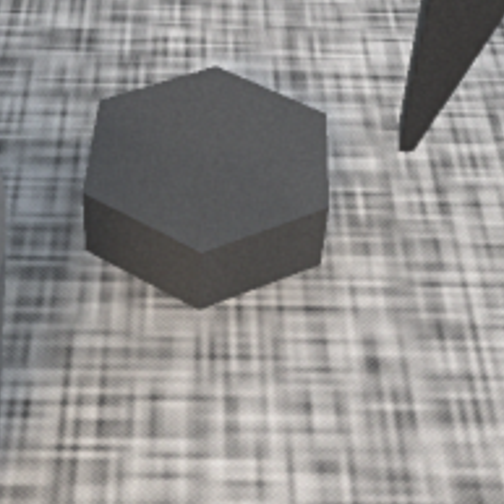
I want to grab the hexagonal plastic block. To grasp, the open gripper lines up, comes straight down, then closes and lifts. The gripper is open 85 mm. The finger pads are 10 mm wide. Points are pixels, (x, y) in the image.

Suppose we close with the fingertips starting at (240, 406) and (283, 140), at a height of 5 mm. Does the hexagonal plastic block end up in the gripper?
No
